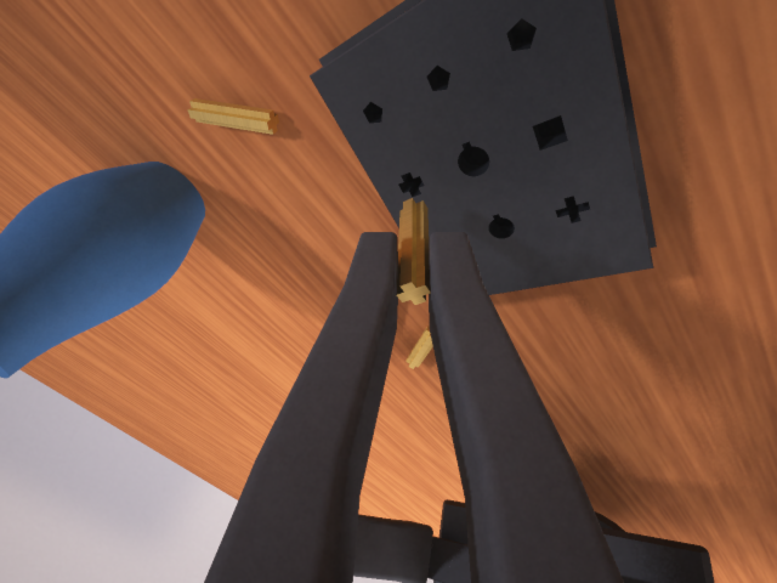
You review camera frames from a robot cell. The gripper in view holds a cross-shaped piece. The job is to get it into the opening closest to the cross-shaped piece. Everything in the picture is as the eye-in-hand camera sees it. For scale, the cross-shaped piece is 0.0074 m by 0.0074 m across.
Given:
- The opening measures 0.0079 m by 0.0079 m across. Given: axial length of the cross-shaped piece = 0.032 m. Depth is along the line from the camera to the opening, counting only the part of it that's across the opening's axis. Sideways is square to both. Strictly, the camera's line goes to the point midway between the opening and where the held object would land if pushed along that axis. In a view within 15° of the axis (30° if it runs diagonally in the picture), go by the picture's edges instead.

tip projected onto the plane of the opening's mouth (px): (424, 187)

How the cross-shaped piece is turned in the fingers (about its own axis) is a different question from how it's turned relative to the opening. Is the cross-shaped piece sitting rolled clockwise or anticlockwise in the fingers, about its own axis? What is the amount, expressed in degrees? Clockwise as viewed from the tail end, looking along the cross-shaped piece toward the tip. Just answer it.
anticlockwise, 28°
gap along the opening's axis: 12.6 mm

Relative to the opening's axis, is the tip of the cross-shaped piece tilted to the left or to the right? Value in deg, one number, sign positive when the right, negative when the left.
-15

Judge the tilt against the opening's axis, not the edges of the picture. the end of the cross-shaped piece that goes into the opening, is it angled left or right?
left
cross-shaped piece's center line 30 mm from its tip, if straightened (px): (379, 278)
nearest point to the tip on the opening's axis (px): (399, 206)
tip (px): (413, 209)
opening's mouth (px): (411, 185)
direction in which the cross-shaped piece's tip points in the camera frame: [0.04, -0.74, 0.68]

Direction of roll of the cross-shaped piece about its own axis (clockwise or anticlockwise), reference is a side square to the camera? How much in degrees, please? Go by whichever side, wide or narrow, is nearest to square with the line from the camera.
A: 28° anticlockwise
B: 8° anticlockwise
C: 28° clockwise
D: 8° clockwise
A
